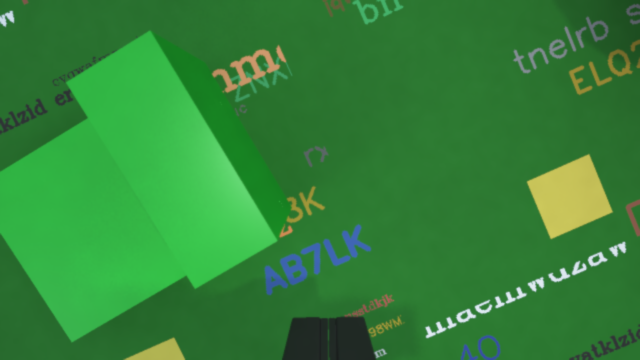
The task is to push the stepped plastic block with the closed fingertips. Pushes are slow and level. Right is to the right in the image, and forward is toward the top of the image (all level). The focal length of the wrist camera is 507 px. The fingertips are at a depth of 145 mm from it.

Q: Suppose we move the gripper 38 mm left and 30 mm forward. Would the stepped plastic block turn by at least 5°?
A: No.

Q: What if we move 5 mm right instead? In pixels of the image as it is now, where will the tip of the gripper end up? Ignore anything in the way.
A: (344, 331)

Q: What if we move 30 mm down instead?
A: (327, 297)
